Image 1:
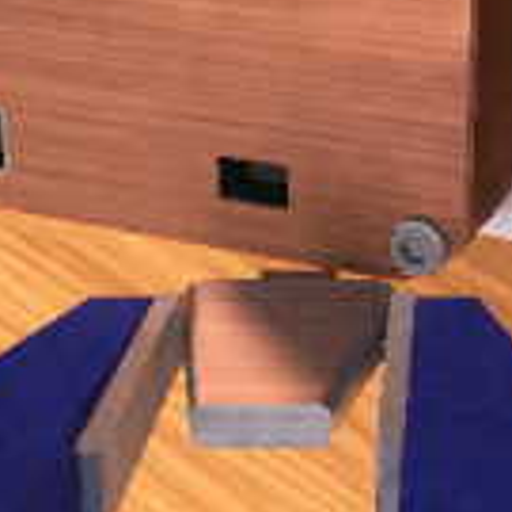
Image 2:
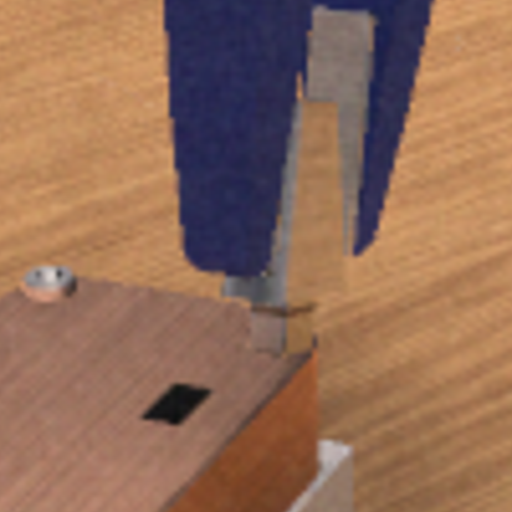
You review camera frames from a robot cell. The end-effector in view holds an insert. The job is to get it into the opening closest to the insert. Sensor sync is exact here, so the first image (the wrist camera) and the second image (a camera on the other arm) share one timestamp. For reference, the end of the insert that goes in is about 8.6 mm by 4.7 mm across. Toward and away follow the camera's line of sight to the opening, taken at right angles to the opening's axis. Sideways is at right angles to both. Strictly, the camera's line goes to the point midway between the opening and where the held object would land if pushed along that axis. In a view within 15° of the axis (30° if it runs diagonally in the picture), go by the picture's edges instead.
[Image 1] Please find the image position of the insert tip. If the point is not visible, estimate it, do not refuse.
(299, 287)
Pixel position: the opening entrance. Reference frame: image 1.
(252, 182)
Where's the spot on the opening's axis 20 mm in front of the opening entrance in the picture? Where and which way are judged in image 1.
(152, 249)
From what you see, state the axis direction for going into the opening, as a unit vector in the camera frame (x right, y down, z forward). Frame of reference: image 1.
[0.35, -0.28, 0.89]
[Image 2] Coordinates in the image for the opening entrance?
(176, 403)
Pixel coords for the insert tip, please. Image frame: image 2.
(279, 349)
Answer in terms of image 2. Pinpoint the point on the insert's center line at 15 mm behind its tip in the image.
(292, 220)
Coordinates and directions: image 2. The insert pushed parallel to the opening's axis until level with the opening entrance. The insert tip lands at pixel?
(281, 385)
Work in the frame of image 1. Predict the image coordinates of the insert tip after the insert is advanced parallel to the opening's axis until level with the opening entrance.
(318, 271)
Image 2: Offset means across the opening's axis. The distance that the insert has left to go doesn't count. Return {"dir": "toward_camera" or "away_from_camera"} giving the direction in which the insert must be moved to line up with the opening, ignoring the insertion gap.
{"dir": "toward_camera"}
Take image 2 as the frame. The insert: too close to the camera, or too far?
Too far
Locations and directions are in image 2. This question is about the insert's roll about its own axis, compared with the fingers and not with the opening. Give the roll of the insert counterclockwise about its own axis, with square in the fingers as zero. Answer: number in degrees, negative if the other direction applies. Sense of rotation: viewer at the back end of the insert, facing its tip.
0
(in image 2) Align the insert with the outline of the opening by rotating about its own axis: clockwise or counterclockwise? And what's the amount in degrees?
2° clockwise
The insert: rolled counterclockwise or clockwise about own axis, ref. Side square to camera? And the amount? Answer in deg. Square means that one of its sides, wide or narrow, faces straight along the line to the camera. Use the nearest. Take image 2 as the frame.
Hard to tell from this view: probably between 36° clockwise and 3° clockwise. I'd look again from closer, or from another side.
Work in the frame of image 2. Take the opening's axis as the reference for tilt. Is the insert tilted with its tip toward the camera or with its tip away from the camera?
It's tilted 19° with its tip toward the camera.
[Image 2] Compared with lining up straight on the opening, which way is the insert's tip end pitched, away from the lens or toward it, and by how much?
Toward the lens, 19°
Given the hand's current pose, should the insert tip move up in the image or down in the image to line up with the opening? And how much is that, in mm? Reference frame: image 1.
12 mm up
